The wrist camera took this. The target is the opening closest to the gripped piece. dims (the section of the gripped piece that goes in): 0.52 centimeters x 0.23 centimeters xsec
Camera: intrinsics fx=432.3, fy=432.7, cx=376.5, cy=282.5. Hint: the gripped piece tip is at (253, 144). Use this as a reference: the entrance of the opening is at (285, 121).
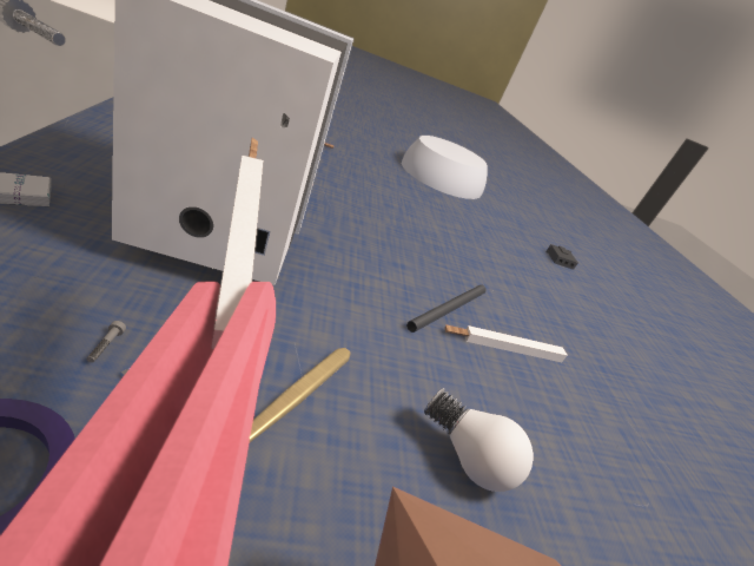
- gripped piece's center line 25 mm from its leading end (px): (248, 188)
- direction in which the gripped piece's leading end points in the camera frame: [-0.12, -0.73, 0.67]
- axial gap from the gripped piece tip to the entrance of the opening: 30 mm
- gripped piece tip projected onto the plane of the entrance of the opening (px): (272, 122)
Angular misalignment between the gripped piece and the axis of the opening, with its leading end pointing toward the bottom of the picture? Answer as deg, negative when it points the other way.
-14
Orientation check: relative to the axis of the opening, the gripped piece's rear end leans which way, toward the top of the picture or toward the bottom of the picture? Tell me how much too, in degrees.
down, 14°
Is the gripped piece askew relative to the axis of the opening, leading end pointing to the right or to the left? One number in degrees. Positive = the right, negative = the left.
-7
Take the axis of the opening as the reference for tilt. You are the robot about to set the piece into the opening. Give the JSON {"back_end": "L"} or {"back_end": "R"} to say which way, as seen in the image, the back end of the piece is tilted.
{"back_end": "R"}
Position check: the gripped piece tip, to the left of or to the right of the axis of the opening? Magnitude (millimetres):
left, 5 mm
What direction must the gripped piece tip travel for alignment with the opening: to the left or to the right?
right
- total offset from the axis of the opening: 5 mm
